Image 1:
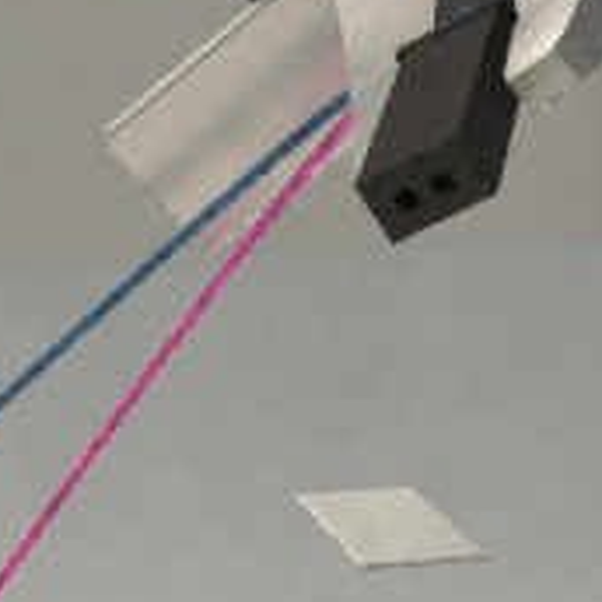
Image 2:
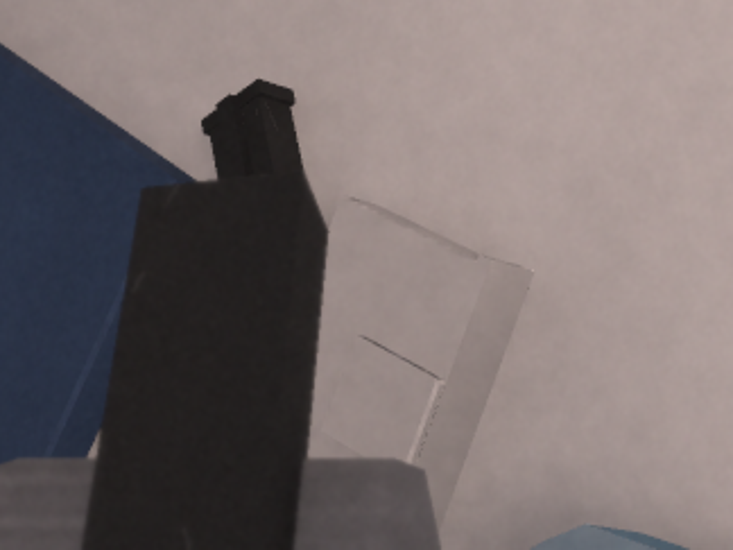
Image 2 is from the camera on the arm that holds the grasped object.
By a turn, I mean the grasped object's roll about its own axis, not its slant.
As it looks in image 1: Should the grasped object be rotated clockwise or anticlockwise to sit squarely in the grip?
Anticlockwise
